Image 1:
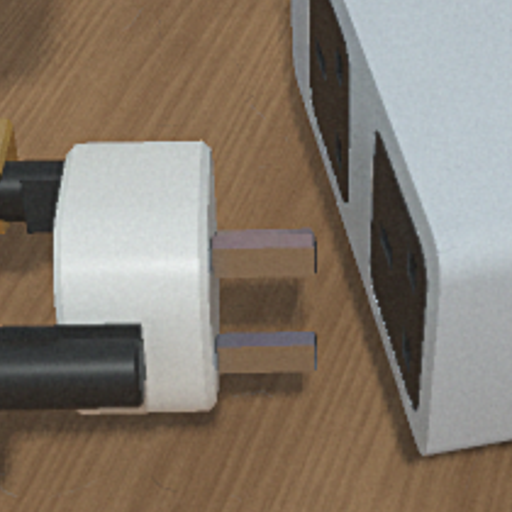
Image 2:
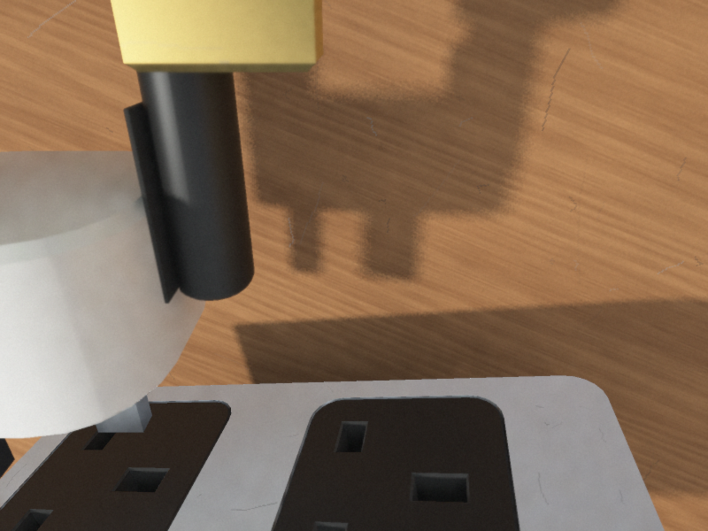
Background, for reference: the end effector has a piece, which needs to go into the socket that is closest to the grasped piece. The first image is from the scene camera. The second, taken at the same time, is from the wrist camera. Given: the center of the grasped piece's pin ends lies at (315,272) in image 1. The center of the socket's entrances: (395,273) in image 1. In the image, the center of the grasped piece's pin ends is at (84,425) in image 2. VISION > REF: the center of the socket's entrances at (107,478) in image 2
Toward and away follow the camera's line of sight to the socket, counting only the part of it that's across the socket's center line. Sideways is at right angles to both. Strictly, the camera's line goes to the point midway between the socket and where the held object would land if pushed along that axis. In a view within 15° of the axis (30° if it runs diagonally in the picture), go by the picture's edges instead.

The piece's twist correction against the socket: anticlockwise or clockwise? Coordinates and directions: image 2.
The twist correction is clockwise.

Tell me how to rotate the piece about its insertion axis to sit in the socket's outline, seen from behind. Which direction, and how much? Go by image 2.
Clockwise, 10 degrees

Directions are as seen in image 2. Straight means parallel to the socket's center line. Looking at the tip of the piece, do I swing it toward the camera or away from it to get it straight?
Toward

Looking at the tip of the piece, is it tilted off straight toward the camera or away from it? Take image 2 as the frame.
Away

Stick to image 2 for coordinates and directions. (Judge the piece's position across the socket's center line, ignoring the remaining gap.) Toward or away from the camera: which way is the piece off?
Toward the camera

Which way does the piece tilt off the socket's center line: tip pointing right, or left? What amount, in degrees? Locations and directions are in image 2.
Left, 6 degrees

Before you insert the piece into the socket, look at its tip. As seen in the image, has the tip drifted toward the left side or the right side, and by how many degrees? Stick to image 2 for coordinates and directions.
The left side, 6 degrees
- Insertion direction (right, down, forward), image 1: [0.98, -0.16, 0.14]
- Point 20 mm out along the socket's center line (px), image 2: (63,400)
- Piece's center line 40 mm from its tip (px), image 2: (11,219)
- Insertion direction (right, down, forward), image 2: [0.18, 0.89, 0.42]
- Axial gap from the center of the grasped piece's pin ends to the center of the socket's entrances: 14.8 mm
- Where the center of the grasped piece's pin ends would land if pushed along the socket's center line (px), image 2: (116,482)
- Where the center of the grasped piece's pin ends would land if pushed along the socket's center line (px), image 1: (392,260)
